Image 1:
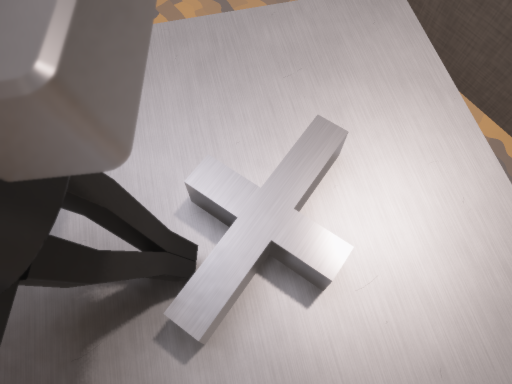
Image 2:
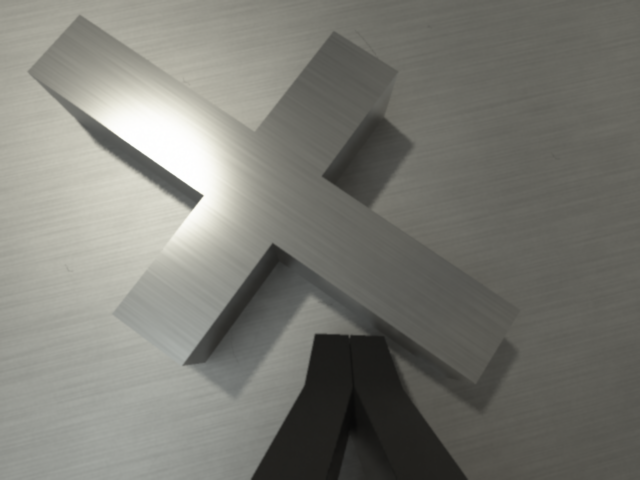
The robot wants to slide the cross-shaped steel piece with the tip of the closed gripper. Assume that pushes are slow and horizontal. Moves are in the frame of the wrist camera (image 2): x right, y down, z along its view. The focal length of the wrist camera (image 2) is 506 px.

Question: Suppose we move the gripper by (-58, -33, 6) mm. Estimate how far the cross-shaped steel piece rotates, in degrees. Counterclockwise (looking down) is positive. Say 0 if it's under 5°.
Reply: -36

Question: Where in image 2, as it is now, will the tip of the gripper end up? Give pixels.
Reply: (140, 235)

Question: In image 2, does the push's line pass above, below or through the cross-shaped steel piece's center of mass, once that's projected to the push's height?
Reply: Below it

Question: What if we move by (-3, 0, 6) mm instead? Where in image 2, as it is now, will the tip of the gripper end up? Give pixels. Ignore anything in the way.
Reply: (337, 352)

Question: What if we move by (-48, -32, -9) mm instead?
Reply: (157, 236)
